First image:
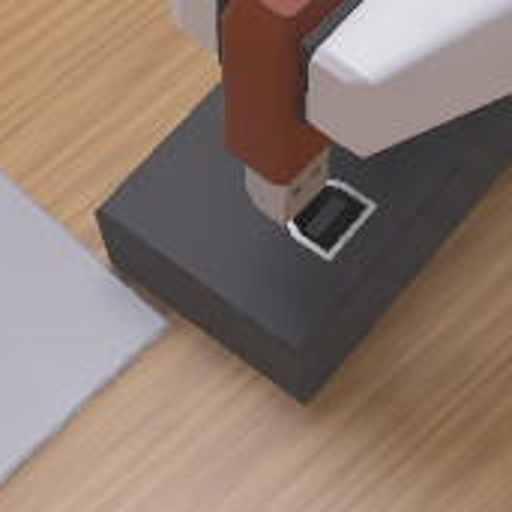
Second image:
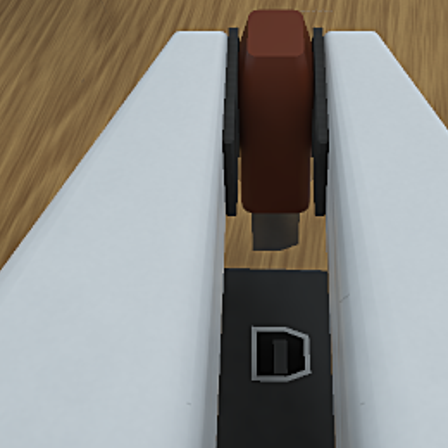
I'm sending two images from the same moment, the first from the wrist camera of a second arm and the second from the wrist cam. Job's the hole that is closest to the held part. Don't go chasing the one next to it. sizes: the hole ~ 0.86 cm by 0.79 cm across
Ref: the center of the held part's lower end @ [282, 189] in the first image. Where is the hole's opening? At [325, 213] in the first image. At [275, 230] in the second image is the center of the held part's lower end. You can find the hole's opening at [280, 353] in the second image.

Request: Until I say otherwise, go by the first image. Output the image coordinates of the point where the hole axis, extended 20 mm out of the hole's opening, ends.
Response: [314, 134]
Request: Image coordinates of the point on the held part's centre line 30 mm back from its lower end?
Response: [287, 44]
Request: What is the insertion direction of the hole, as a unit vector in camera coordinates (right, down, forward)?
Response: [0.07, 0.60, 0.80]
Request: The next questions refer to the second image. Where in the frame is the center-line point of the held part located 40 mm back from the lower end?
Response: [275, 45]
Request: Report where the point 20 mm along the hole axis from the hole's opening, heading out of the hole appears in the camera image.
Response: [288, 273]
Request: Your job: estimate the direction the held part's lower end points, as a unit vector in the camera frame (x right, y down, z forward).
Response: [0.00, 0.76, 0.65]
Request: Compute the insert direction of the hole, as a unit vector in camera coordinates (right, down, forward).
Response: [-0.06, 0.82, 0.58]
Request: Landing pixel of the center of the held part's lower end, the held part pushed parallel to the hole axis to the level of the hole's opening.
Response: [269, 310]
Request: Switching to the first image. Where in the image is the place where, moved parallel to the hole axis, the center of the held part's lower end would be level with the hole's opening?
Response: [295, 267]
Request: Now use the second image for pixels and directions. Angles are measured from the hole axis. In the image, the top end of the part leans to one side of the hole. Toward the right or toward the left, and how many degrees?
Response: Toward the left, 3°
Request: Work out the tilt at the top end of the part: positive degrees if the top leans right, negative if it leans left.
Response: -3°
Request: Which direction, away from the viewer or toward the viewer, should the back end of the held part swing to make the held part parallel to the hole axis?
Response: Away
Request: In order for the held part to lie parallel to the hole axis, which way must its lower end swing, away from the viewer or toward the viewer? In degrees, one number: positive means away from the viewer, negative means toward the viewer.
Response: -5
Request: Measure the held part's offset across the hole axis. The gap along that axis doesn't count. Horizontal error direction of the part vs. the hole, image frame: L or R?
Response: L
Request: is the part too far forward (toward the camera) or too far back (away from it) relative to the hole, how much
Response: too far back, 8.2 mm
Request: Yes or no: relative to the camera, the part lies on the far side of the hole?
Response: Yes
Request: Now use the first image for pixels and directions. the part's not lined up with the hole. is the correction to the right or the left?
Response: to the right
